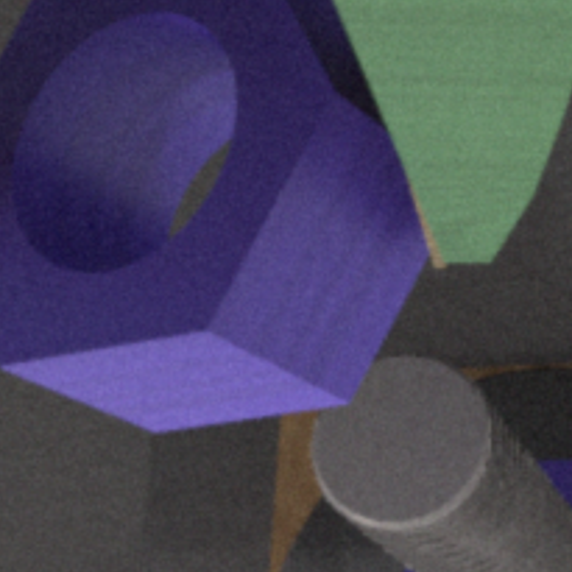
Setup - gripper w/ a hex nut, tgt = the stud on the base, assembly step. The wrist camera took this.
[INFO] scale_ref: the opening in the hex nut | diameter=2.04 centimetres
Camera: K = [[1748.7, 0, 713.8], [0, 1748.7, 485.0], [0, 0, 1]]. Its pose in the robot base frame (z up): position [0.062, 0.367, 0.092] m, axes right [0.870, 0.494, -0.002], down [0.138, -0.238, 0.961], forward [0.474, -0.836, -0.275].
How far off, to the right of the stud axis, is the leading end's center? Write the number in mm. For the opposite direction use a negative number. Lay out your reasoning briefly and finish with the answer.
Leading end at (267, 230), stud at (398, 438)
Gap along the axis ≈ 43.1 mm
Pushed straight on, it lands at (418, 401)
Its miss has a component of 17.8 px to the right
Scale that way ≈ 9.34 px/mm
Offset = 17.8 / 9.34 = 1.9 mm
Answer: 1.9
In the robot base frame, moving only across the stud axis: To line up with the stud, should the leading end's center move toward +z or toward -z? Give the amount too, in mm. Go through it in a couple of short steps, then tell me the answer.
Move to the right ≈ -1.9 mm, along [0.80, 0.60, 0.00]
Move toward the bottom of the picture ≈ 4.0 mm, along [0.00, 0.00, 1.00]
z: -1.9 × 0.0 + 4.0 × 1.0 = 4.0 mm
Answer: +z, 4.0 mm
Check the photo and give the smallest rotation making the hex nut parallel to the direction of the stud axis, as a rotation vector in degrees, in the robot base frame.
[0, 0, -16]
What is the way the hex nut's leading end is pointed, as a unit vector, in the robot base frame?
[0.80, -0.61, 0.00]
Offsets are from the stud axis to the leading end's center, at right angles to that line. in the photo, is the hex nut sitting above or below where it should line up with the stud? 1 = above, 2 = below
1
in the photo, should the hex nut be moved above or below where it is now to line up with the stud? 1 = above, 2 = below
2
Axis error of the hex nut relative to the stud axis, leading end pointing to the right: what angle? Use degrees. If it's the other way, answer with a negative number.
16
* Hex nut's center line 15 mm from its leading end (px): (140, 152)
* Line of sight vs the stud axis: 25°
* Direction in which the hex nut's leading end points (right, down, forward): [0.39, 0.25, 0.88]
